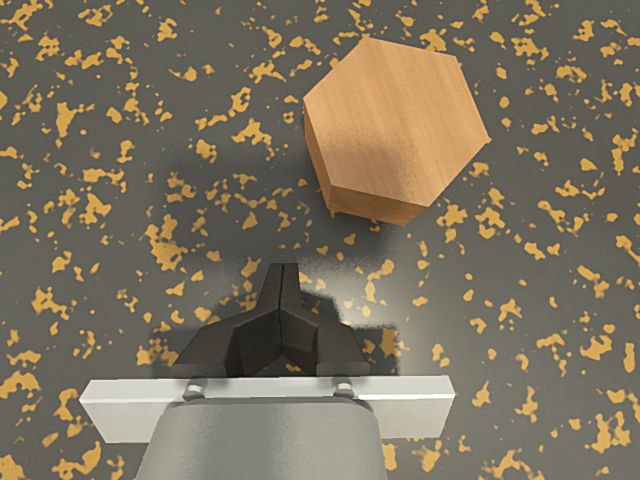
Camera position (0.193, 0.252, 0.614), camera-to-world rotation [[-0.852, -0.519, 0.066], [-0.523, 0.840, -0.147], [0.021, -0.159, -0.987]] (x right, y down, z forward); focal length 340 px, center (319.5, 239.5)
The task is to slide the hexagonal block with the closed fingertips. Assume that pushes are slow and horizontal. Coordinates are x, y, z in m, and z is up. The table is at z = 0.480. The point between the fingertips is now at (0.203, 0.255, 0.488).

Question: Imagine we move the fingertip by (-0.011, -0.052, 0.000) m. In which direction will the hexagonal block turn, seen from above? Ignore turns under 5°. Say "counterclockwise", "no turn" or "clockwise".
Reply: counterclockwise

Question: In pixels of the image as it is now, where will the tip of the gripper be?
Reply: (381, 187)

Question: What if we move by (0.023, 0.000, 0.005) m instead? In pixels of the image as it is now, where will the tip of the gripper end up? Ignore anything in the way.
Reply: (230, 253)
